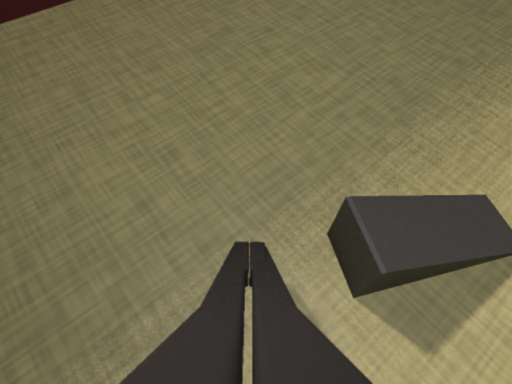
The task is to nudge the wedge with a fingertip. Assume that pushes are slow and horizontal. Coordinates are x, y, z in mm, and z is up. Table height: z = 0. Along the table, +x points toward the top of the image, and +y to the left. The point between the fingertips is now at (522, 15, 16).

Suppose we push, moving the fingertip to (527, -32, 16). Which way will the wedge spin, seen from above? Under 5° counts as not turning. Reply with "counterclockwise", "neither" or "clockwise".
neither

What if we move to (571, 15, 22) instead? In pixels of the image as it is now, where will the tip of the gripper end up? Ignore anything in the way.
(250, 143)

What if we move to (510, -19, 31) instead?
(350, 268)

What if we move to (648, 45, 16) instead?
(201, 53)

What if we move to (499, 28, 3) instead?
(214, 315)

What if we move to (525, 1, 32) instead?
(288, 223)
